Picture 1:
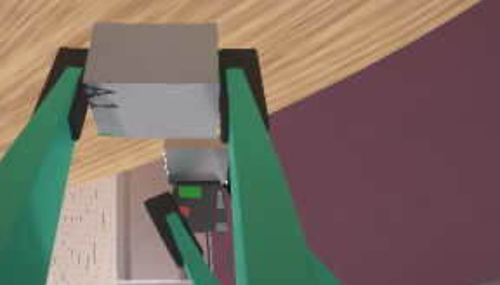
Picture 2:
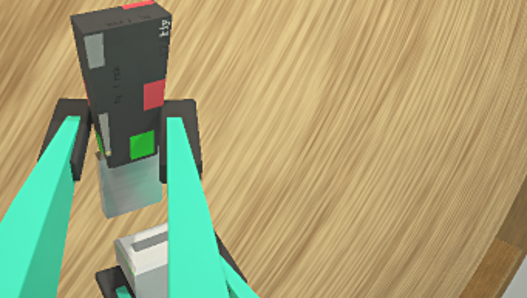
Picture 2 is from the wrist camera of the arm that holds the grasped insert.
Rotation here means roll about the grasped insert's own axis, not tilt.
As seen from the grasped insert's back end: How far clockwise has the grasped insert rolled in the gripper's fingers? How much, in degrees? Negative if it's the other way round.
-27

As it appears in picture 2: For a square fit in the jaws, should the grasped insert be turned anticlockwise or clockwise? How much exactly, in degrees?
clockwise, 27 degrees
